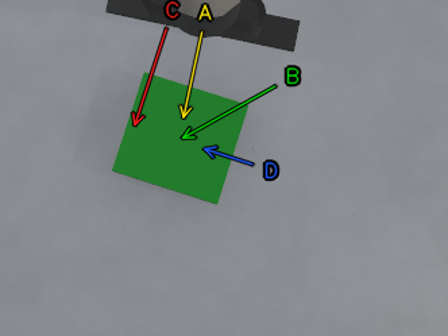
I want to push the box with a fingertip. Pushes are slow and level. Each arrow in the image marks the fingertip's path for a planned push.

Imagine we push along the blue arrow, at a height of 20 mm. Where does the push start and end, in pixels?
From [252, 164] to [204, 149]

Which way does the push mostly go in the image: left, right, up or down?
left

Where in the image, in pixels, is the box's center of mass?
[180, 139]

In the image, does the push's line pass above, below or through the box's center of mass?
Through it

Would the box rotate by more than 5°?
No.
